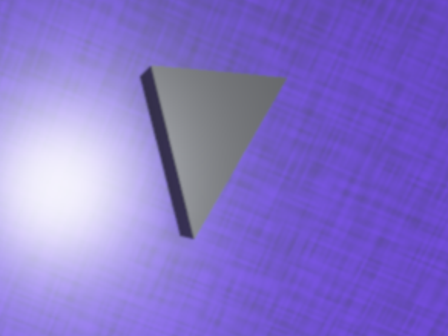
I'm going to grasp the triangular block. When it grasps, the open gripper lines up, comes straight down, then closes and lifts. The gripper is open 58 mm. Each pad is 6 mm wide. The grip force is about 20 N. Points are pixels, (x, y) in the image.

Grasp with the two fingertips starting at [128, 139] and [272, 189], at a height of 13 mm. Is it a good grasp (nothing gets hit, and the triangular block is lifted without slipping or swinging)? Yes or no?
Yes
